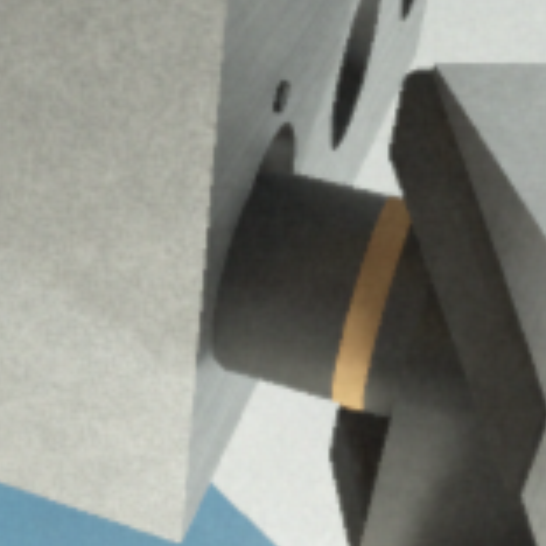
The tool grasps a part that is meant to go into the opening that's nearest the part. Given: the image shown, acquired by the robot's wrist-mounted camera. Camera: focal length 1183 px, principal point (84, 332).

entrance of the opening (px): (262, 231)
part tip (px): (244, 268)
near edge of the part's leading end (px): (223, 265)
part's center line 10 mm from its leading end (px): (399, 308)
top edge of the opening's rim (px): (290, 123)
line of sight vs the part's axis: 79°
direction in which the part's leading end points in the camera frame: [-0.91, -0.27, 0.31]

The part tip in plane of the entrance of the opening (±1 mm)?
yes
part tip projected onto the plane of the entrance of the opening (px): (241, 267)
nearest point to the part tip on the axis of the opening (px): (264, 231)

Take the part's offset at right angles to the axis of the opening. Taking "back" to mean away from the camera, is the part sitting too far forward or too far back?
too far forward

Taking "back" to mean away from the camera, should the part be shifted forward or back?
back

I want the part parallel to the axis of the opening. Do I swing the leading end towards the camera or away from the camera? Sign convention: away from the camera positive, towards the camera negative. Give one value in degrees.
0
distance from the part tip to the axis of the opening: 4 mm
